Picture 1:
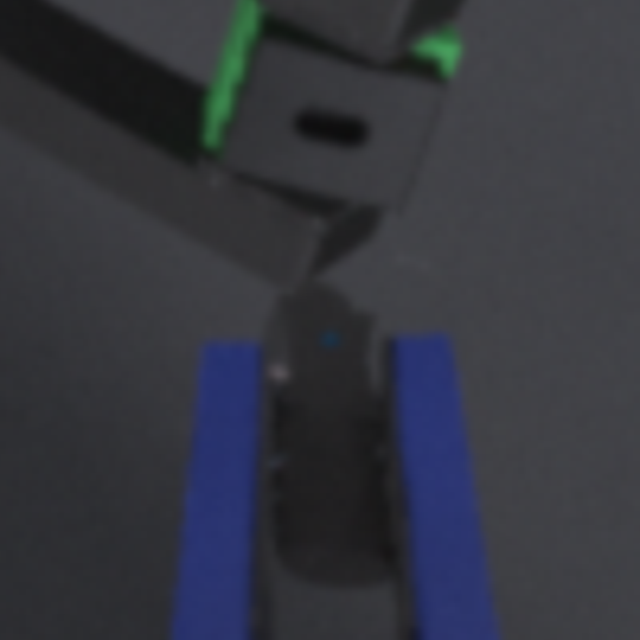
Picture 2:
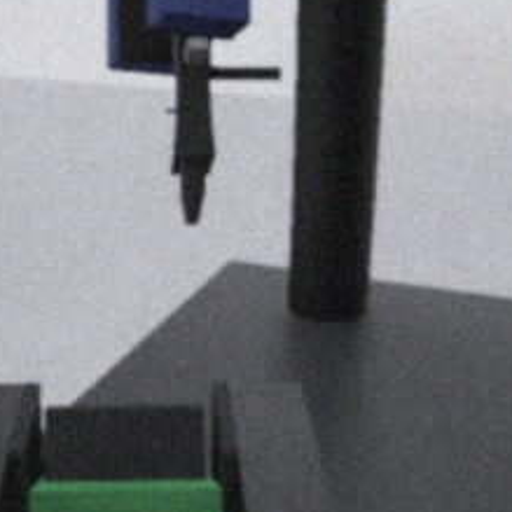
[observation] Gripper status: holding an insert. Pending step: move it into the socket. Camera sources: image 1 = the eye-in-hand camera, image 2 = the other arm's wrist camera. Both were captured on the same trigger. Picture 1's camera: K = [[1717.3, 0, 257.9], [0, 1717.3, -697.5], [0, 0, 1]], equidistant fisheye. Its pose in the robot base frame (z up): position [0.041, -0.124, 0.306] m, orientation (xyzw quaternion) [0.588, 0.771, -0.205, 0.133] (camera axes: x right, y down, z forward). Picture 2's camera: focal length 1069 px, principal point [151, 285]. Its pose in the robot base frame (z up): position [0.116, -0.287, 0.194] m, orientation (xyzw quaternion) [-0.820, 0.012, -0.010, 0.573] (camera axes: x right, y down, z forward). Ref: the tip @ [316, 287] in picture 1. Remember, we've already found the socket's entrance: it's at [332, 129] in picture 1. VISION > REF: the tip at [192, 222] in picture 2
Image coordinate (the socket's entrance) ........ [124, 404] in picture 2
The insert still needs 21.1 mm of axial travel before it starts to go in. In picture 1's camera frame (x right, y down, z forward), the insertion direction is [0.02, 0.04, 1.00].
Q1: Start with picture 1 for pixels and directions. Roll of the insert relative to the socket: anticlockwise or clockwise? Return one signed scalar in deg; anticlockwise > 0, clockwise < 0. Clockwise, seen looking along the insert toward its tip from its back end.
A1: 0

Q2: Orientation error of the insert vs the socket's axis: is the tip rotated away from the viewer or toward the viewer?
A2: toward

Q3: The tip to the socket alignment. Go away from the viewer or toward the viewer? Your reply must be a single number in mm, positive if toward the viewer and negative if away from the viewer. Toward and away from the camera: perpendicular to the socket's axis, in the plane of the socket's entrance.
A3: 7.9

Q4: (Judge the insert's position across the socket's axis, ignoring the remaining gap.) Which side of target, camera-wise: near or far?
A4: Far.

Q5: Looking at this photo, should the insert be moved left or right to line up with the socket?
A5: It should be moved right.

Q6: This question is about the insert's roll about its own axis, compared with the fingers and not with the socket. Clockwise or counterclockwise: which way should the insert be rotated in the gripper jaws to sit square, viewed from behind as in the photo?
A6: Counterclockwise

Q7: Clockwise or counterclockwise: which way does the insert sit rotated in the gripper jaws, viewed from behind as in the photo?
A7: Clockwise
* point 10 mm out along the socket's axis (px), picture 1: [333, 169]
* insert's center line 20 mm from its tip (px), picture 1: [325, 401]
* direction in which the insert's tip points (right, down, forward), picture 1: [0.00, 0.02, 1.00]
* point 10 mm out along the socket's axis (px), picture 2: [123, 317]
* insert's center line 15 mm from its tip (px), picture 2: [192, 98]
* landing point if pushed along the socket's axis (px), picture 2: [195, 403]
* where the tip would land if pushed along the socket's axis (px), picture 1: [315, 192]
